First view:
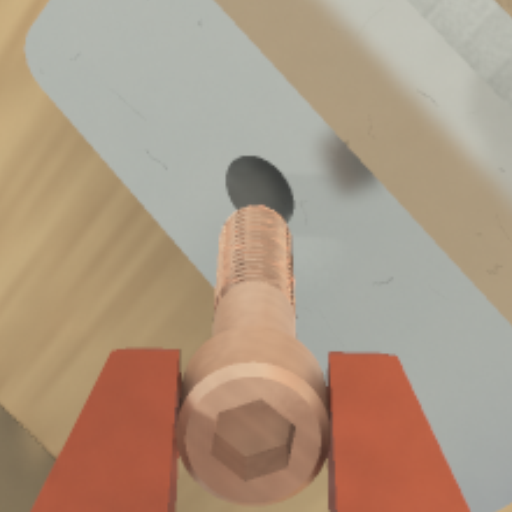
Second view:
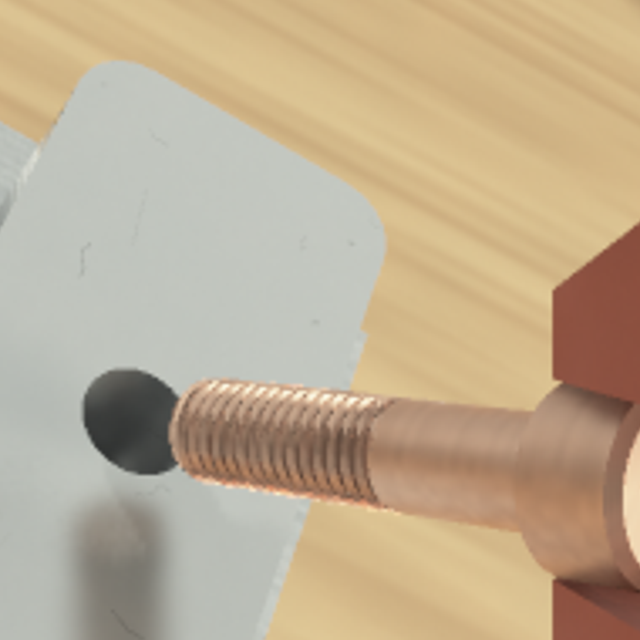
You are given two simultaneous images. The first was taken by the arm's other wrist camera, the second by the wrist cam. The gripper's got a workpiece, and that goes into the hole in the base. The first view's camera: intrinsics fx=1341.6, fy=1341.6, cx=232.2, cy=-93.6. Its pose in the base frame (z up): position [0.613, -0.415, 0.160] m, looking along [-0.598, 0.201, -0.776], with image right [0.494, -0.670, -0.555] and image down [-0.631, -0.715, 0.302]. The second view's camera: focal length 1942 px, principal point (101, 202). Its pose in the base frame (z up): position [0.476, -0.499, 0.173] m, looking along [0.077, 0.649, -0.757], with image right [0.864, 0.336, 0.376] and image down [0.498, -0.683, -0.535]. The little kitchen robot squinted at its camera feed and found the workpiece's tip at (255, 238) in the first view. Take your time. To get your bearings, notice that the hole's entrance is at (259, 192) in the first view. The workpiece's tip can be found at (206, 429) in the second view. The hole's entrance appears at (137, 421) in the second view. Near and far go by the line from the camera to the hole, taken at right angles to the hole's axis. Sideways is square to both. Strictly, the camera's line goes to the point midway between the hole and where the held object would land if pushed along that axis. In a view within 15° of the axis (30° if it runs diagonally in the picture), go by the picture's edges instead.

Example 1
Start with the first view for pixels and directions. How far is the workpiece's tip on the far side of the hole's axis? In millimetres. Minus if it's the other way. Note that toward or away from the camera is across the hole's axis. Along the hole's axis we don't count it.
-4
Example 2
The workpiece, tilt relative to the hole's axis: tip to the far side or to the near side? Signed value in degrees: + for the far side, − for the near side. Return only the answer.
31
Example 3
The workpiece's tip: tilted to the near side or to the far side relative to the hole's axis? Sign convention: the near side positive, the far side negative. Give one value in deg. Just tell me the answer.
-31
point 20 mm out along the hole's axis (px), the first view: (156, 281)
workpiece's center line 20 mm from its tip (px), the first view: (254, 320)
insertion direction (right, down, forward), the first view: [0.55, -0.30, 0.78]
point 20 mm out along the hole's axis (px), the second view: (245, 296)
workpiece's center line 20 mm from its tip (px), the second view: (407, 455)
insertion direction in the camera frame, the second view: [-0.38, 0.53, 0.76]
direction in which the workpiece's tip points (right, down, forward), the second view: [-0.64, 0.00, 0.77]
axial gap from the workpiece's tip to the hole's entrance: 9 mm
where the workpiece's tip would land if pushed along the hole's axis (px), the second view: (160, 478)
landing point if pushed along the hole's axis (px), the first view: (296, 201)
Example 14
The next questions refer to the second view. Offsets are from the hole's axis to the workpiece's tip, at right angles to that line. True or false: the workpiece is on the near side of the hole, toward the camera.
True
